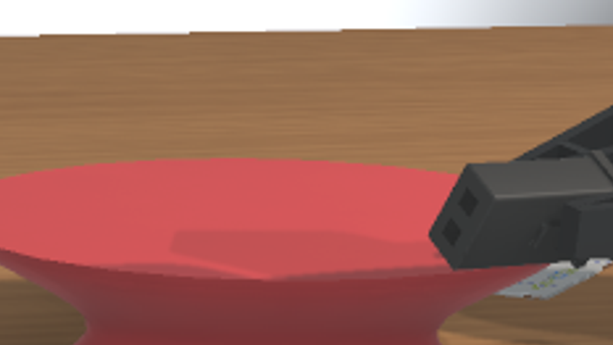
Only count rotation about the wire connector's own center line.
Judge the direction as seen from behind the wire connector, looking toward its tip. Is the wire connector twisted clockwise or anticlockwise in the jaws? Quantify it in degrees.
25° anticlockwise
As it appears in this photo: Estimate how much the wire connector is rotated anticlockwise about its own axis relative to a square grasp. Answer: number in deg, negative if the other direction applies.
-25
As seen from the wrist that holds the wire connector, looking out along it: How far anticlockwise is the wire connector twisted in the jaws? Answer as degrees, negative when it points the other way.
+25
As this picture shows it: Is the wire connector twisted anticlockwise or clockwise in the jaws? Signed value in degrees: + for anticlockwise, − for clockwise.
-25
